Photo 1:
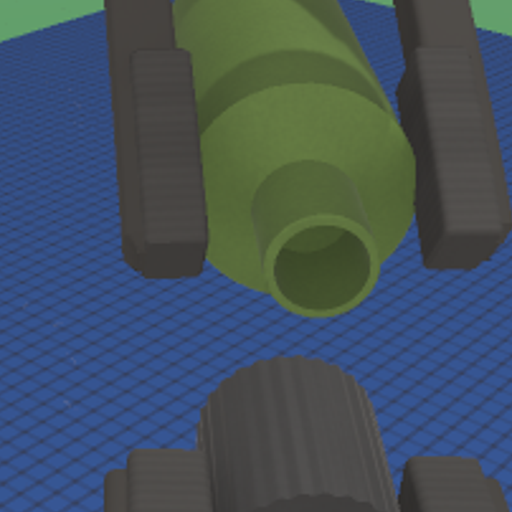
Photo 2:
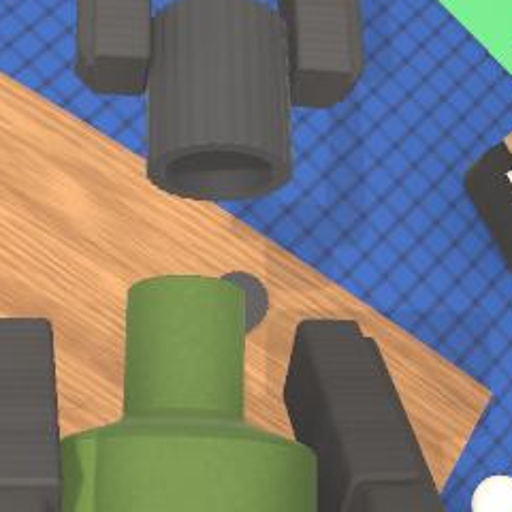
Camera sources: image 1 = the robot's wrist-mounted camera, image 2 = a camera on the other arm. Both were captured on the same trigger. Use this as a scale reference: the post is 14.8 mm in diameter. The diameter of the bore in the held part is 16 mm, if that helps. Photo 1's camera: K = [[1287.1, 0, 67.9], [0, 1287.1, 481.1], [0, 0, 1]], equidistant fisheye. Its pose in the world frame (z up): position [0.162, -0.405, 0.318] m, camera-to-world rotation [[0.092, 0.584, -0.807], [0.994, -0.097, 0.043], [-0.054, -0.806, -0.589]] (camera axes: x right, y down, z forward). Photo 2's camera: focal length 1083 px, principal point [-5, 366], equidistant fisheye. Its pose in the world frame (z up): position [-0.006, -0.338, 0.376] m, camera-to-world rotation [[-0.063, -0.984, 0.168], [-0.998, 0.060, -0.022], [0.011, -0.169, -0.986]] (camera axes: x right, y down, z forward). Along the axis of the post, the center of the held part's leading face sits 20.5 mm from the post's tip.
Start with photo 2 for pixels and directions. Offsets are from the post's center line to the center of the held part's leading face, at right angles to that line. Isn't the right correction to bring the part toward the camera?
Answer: Yes
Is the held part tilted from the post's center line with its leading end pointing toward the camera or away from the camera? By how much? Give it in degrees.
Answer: 0°
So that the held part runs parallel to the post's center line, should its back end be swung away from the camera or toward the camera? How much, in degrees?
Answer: 0°
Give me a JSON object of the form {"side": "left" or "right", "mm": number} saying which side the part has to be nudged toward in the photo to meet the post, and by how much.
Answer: {"side": "left", "mm": 4}
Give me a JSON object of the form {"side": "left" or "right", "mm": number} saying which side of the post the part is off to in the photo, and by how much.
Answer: {"side": "right", "mm": 4}
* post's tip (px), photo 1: [322, 268]
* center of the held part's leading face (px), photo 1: [286, 430]
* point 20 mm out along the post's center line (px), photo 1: [346, 357]
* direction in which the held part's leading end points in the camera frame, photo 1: [0.03, -0.63, 0.77]
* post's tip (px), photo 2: [185, 292]
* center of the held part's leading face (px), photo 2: [219, 174]
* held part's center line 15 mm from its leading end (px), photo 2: [218, 80]
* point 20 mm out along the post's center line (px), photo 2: [186, 146]
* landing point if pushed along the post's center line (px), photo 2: [219, 315]
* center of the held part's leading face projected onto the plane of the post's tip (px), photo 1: [268, 334]
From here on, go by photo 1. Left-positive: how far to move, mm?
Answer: -8 mm
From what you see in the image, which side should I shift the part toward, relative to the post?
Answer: The right
